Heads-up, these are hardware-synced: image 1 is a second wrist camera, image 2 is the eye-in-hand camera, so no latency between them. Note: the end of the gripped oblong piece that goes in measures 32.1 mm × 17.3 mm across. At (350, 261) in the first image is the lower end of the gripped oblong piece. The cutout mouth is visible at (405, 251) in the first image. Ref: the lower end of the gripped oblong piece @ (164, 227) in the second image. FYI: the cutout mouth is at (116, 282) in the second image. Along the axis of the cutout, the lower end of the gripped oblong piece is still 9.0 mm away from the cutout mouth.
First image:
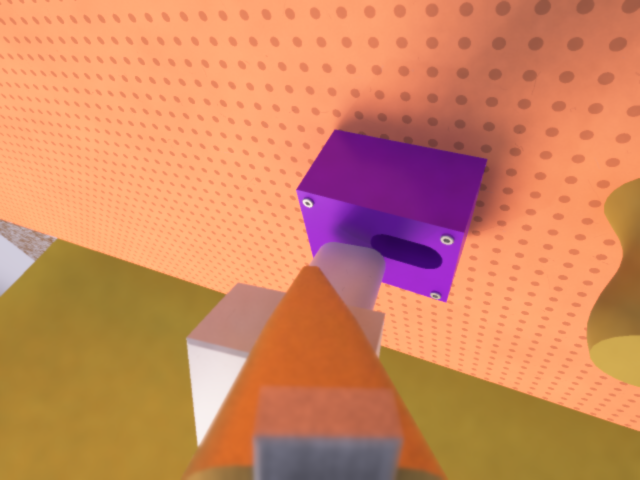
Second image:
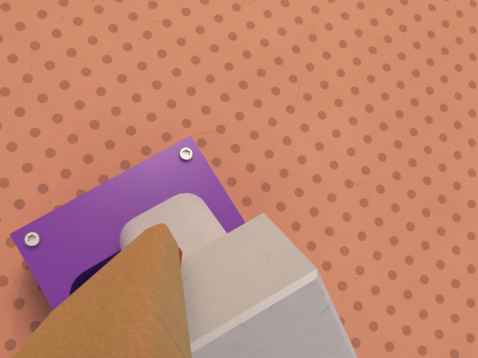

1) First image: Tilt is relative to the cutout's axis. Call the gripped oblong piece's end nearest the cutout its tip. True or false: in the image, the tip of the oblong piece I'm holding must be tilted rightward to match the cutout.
True

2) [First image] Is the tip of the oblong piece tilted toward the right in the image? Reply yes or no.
no

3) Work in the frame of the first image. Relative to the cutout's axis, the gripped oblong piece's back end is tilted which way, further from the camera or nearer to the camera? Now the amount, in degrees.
Nearer, 31°

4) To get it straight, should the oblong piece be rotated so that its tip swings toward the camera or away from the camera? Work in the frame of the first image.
Toward the camera

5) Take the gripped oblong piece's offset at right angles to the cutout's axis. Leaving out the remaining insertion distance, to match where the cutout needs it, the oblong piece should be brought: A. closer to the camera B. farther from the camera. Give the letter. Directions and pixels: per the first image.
A

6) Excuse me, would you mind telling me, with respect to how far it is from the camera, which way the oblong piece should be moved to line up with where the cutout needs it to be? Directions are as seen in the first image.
Nearer the camera

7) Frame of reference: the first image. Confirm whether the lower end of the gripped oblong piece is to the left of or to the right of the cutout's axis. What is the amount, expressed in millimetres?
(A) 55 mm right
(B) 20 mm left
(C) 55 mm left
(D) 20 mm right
B
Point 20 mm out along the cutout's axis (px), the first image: (390, 289)
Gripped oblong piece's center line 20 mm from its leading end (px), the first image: (340, 283)
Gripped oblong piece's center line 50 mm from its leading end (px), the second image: (199, 300)
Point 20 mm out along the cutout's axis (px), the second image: (115, 279)
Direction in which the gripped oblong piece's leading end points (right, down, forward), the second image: [-0.30, -0.30, 0.91]
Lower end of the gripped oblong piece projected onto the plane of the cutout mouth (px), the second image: (163, 231)
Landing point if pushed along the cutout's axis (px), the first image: (358, 246)

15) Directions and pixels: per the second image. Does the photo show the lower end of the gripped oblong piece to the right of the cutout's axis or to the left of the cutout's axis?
Right
